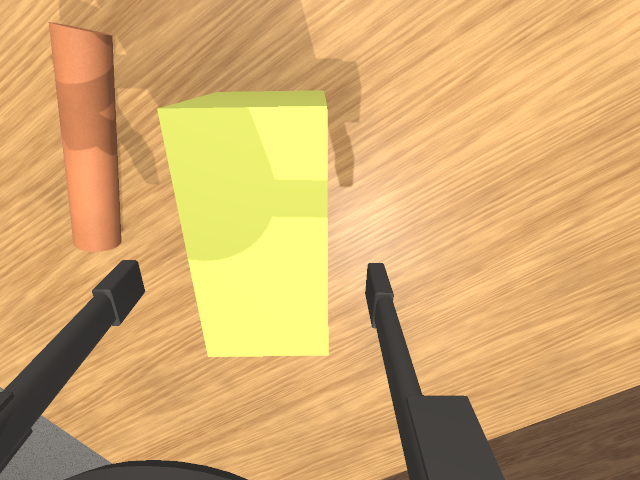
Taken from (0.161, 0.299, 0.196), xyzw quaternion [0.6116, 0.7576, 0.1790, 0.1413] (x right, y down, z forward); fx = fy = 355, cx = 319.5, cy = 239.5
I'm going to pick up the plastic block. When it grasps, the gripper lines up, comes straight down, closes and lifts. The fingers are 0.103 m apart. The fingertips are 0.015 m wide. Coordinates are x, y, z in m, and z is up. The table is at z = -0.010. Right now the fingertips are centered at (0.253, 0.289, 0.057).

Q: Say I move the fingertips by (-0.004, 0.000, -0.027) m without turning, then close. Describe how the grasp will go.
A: It's held firmly, and lifts cleanly.

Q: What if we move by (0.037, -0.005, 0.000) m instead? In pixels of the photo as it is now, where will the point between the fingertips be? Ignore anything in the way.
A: (234, 336)

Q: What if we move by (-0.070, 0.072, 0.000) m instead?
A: (459, 162)
